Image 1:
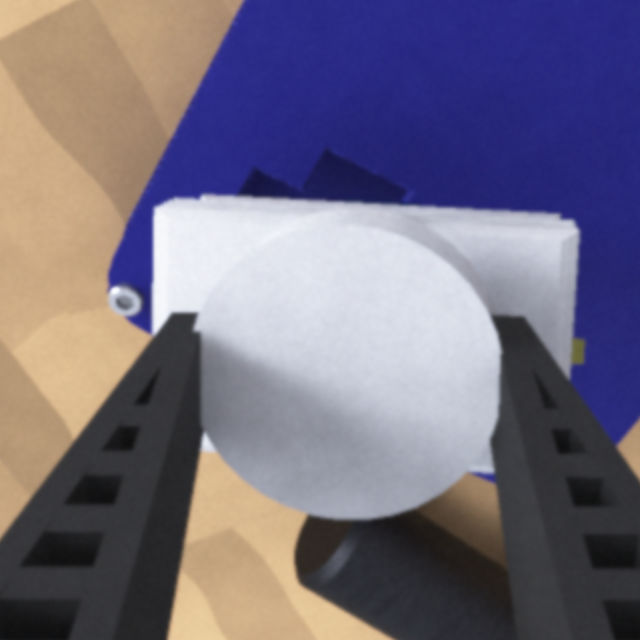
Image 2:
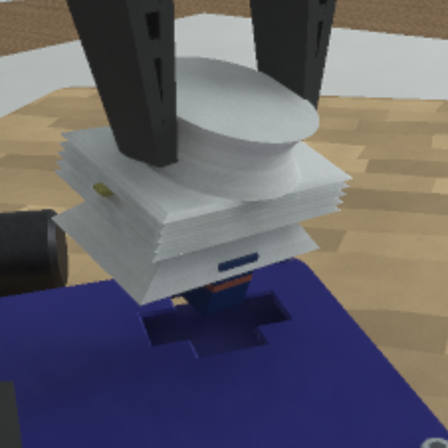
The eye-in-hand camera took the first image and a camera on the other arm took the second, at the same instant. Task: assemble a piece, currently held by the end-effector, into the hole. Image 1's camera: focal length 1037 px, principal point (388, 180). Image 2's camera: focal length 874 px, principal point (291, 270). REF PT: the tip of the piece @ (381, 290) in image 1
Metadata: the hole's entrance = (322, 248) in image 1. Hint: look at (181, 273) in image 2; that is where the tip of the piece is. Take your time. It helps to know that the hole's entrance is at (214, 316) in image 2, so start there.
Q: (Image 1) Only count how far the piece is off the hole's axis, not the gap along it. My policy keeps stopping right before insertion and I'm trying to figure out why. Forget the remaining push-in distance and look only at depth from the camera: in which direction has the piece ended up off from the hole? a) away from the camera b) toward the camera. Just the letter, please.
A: b
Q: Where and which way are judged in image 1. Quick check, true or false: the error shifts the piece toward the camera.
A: True
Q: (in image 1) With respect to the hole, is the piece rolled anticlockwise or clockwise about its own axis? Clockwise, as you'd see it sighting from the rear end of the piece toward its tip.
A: Anticlockwise
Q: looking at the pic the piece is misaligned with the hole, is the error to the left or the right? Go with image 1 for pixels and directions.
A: to the right
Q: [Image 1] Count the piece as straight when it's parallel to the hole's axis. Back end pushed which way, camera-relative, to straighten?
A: Away from the camera.
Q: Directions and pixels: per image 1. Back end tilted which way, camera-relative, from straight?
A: Toward the camera.
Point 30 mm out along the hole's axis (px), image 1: (315, 348)
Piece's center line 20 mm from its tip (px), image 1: (367, 321)
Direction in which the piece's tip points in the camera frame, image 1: [0.09, -0.11, 0.99]
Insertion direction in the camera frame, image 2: [0.03, 0.90, 0.43]
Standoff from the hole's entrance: 16.0 mm
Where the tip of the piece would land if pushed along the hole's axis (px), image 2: (187, 334)
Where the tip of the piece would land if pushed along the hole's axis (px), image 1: (379, 241)
